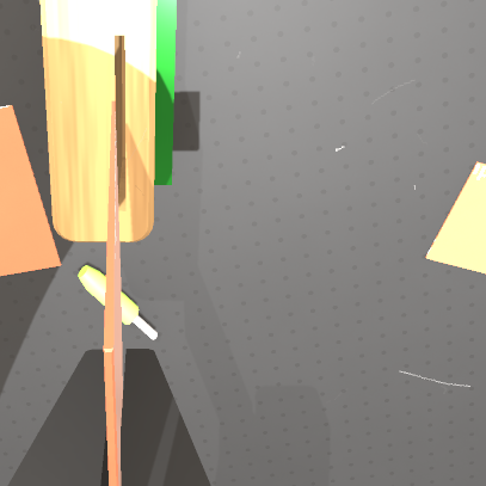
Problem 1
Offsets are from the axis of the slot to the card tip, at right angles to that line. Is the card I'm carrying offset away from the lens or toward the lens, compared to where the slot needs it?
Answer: It's offset away from the lens.

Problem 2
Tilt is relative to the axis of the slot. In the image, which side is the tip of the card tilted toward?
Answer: Left

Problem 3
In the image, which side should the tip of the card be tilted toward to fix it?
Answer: Right

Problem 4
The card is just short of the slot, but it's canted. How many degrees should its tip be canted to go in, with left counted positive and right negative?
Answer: -3°

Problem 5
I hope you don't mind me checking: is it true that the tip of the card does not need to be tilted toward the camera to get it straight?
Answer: No

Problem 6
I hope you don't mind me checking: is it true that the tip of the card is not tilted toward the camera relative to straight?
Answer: Yes

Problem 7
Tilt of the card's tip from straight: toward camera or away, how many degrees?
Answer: Away, 7°
